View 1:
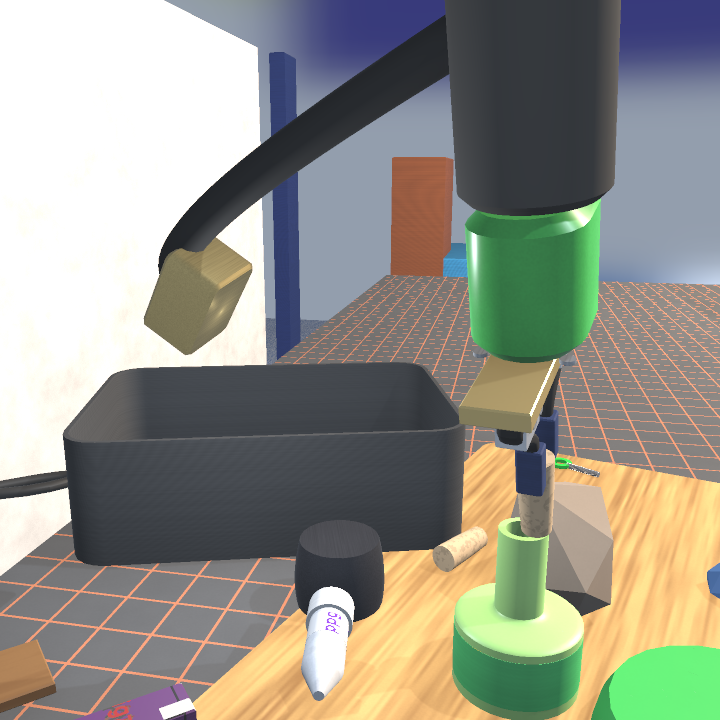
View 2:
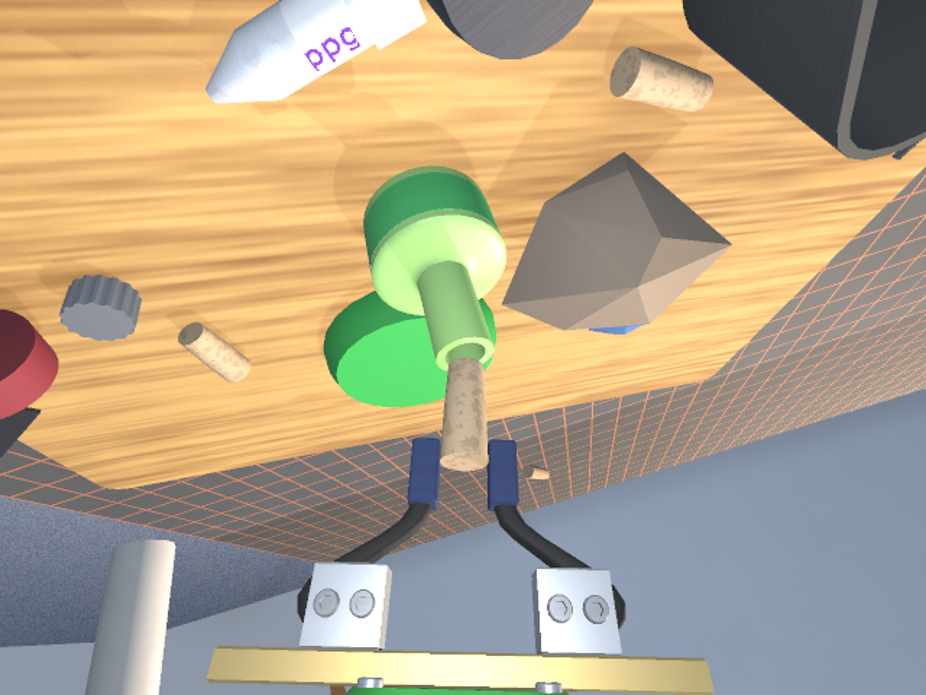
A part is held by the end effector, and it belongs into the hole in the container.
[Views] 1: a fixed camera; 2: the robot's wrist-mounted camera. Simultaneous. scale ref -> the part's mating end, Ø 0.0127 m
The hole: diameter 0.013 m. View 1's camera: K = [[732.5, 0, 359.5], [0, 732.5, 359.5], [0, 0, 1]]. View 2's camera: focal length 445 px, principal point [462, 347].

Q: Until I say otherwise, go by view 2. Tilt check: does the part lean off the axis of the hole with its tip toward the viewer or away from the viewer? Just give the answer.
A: Away
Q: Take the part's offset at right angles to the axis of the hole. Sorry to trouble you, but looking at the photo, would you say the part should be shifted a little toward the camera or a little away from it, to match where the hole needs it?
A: toward
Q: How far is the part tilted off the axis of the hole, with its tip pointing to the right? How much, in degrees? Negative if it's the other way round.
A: 14
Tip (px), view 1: [536, 527]
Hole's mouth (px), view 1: [523, 528]
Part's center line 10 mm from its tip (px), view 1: [536, 506]
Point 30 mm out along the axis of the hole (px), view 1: [528, 453]
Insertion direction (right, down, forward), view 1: [0.00, 0.97, 0.24]
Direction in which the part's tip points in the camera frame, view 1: [0.12, 0.88, 0.45]
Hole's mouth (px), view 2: [465, 355]
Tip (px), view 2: [465, 367]
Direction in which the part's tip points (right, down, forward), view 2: [0.02, -0.81, 0.58]
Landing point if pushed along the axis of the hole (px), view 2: [464, 363]
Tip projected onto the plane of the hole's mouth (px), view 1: [536, 531]
